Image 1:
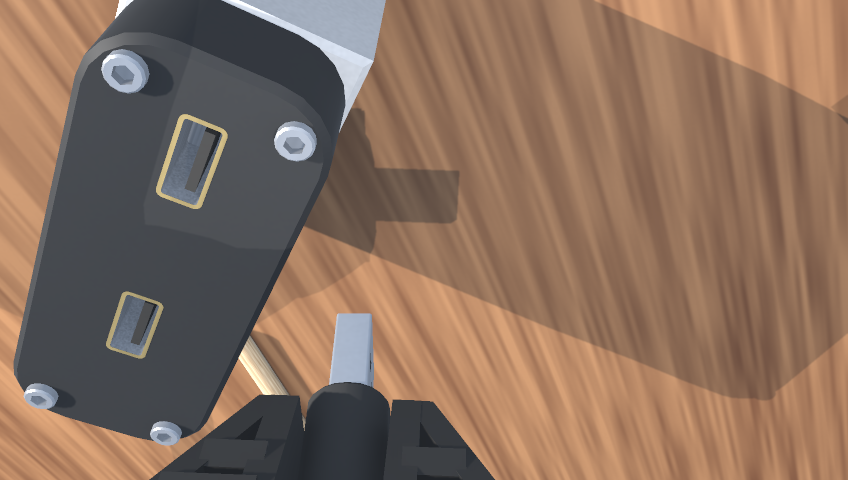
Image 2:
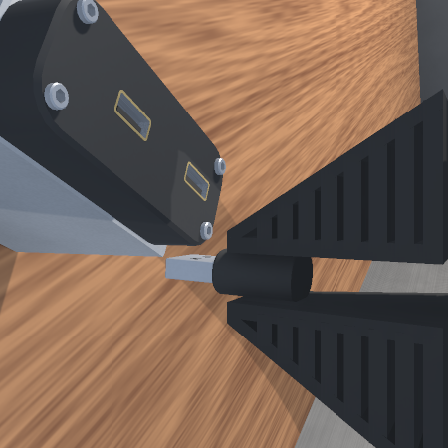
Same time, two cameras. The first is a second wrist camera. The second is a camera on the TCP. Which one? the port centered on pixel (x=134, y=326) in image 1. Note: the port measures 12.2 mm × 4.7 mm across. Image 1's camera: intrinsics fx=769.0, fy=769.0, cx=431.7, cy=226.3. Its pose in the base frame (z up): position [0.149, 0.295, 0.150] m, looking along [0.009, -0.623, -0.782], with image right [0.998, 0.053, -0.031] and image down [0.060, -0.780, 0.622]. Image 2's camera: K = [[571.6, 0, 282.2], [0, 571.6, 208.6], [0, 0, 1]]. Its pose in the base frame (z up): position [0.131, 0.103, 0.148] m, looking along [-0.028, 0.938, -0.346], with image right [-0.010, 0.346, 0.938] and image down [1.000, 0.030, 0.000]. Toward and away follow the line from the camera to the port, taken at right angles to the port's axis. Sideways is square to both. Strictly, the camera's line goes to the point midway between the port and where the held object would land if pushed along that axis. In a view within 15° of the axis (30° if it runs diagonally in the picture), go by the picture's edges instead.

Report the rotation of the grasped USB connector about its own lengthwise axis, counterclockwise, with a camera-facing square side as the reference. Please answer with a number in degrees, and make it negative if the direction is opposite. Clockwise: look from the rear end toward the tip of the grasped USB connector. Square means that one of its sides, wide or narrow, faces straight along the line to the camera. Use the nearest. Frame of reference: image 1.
+5
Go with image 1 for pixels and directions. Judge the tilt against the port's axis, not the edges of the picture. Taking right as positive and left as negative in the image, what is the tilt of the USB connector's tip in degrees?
-3°
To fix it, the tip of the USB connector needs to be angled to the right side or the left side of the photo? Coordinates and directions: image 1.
It needs to be angled to the right side.
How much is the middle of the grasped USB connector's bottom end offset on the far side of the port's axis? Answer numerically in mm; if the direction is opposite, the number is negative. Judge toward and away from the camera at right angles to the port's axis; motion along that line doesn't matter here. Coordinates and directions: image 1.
-17.2
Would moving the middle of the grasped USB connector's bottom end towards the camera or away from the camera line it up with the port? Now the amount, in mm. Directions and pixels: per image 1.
Away, 17.2 mm
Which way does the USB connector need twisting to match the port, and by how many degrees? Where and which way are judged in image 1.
Clockwise, 25°
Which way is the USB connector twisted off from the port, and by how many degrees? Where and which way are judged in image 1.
Counterclockwise, 25°
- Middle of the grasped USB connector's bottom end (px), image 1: (356, 343)
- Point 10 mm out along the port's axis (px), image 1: (109, 379)
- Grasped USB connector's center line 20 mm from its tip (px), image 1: (345, 476)
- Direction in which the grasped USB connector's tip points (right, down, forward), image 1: [-0.01, -0.63, 0.78]
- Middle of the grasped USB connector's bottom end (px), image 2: (179, 265)
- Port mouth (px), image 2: (133, 116)
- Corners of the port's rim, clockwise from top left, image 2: (121, 91), (150, 122), (145, 139), (115, 109)
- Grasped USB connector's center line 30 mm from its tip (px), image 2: (302, 276)
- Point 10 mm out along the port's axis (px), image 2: (172, 113)
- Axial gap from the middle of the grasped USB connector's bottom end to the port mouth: 7.8 mm
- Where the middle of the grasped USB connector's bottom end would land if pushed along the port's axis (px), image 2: (150, 264)
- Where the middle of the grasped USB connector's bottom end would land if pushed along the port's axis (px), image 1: (362, 302)
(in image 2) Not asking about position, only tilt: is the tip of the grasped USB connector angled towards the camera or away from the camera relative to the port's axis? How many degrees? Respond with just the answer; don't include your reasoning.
Away, 1 deg
